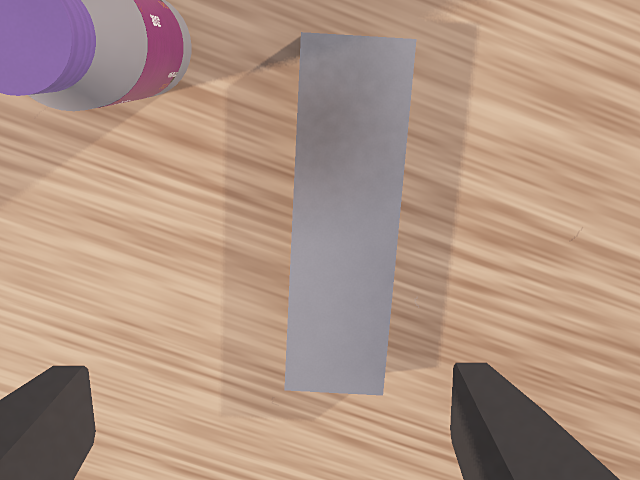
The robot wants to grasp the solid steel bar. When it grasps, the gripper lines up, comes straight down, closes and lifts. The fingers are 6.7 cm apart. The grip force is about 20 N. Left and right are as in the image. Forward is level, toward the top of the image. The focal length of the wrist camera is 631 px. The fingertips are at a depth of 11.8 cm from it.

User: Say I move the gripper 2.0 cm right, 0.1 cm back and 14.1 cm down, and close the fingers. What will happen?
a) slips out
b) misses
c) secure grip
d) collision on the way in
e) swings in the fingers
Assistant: c

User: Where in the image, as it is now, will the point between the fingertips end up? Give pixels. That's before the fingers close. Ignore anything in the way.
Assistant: (349, 221)

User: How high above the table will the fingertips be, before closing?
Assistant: 1.2 cm
